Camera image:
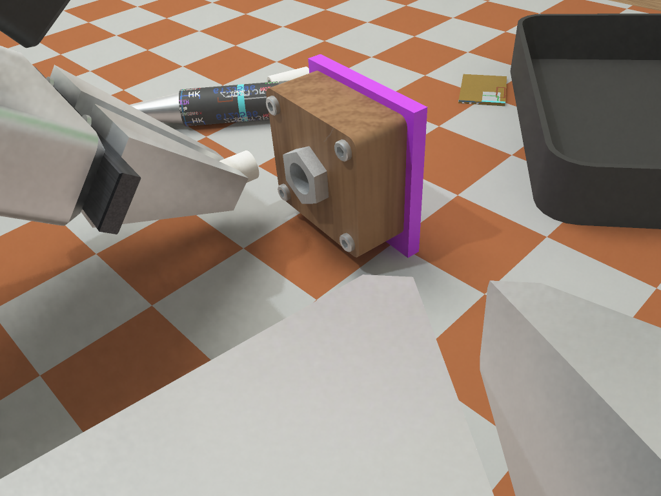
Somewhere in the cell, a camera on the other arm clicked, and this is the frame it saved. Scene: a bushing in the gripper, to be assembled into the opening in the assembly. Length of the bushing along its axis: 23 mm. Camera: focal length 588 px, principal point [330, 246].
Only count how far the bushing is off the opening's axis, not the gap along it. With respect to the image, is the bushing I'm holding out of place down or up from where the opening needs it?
up
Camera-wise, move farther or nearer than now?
Nearer
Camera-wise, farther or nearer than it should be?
Farther
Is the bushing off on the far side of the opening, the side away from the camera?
Yes
